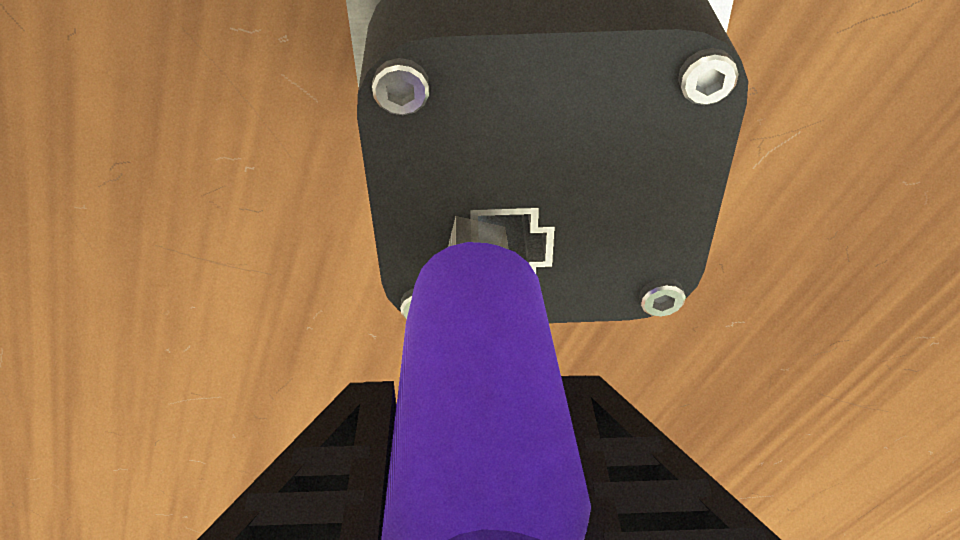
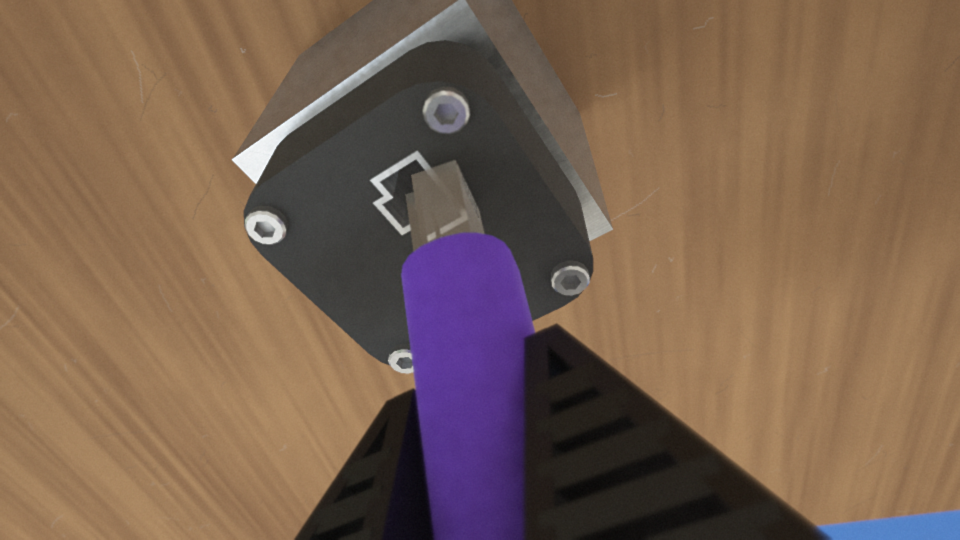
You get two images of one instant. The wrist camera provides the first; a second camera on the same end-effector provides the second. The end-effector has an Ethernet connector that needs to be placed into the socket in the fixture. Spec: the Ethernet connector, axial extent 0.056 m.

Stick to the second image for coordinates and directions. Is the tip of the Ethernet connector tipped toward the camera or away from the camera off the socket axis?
Toward
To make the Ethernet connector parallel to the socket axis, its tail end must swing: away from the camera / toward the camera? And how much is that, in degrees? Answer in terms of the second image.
Toward, 15 degrees
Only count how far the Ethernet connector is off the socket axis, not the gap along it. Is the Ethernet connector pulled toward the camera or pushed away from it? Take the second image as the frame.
pulled
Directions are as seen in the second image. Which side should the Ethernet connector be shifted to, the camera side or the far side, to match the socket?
The far side, 3 mm.
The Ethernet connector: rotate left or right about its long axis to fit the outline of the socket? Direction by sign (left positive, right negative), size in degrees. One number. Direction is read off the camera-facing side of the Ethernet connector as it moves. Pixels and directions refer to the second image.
16
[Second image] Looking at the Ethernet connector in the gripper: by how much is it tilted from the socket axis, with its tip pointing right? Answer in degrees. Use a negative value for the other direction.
-12
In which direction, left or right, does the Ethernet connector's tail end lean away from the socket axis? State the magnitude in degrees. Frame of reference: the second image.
Right, 12 degrees
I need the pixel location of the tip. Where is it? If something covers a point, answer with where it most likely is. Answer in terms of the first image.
(470, 260)
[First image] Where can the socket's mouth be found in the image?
(504, 248)
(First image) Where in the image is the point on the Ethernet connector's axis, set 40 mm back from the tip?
(479, 450)
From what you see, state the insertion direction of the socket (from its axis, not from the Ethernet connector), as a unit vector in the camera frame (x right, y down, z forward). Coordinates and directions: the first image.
[-0.03, -0.69, 0.72]
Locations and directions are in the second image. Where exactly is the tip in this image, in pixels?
(446, 192)
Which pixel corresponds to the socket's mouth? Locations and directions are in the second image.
(421, 199)
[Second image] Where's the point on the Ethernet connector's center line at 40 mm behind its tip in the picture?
(496, 453)
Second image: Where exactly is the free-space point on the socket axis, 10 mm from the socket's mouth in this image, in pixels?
(416, 236)
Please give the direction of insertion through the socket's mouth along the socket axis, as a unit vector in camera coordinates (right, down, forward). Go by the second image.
[0.00, -0.62, 0.79]
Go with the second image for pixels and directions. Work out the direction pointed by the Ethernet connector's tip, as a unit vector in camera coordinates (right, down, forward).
[-0.17, -0.80, 0.58]
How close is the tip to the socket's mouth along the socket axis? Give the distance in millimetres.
2 mm
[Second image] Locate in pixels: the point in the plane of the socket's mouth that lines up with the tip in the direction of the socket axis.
(446, 184)
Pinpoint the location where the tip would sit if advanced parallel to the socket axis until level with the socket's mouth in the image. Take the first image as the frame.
(469, 249)
